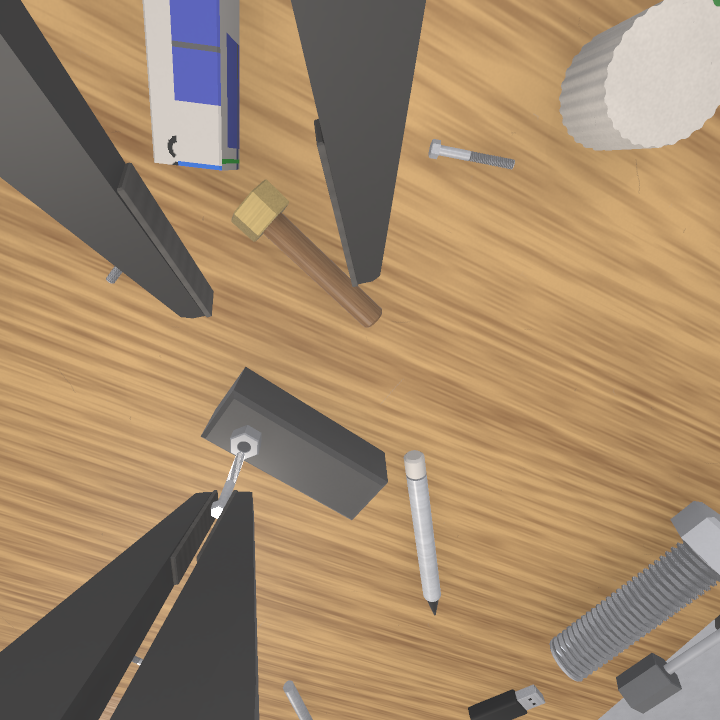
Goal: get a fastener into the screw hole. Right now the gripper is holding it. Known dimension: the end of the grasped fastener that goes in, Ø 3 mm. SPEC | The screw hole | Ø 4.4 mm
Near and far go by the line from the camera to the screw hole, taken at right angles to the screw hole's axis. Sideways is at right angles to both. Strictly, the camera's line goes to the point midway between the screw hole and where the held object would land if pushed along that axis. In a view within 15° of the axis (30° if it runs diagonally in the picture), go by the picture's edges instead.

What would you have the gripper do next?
It's lined up and straight, so push it straight in.
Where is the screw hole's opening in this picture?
(244, 447)
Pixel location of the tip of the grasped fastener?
(240, 455)
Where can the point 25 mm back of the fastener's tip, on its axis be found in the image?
(220, 509)
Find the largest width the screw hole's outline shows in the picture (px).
13 px
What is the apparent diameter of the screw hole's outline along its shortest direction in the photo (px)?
10 px
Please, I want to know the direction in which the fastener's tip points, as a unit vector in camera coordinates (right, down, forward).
[-0.02, -0.41, 0.91]
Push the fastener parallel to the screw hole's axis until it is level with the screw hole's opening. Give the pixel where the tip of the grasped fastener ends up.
(243, 447)
